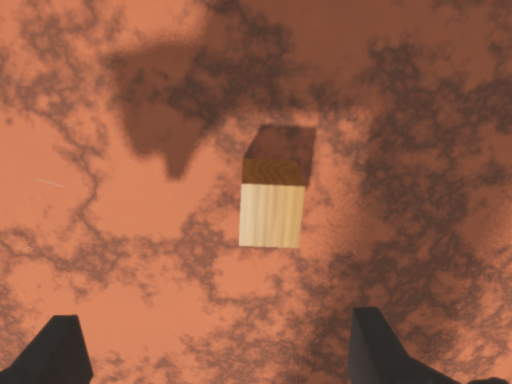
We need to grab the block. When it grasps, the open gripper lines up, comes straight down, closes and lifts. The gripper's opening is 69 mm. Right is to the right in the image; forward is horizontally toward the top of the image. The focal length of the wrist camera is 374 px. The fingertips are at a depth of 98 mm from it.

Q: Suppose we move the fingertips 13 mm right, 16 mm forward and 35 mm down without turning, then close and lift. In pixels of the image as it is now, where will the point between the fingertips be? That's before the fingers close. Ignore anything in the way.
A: [264, 225]

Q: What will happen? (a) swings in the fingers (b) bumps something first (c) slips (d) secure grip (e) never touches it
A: e
